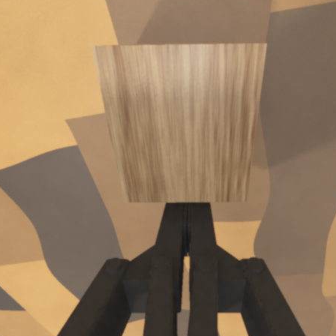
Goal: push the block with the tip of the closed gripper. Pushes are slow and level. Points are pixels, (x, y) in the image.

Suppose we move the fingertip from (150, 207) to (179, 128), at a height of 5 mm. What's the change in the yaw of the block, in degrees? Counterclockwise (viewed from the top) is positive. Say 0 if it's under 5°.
0

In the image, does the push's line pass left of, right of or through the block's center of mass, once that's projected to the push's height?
Through it

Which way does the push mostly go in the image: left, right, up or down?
up
